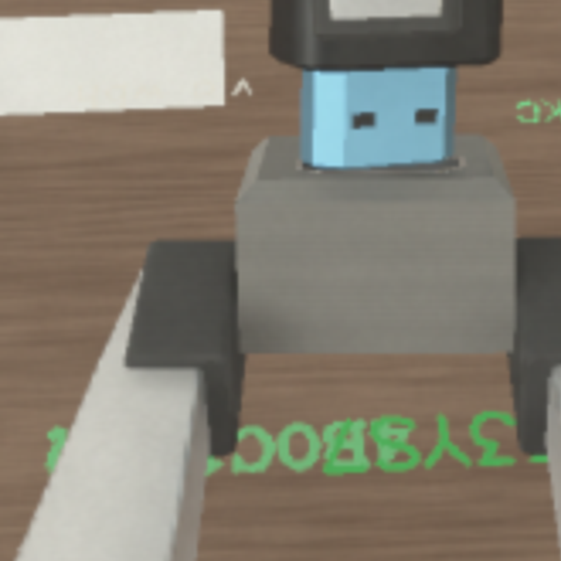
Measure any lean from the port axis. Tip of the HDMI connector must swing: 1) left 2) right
2
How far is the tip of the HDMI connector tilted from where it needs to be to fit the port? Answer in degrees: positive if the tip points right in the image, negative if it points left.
-2°
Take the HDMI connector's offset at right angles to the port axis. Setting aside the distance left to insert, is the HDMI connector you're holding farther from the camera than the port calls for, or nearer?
Nearer
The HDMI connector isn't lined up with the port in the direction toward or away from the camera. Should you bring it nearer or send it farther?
Farther
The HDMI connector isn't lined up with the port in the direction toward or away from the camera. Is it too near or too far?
Too near
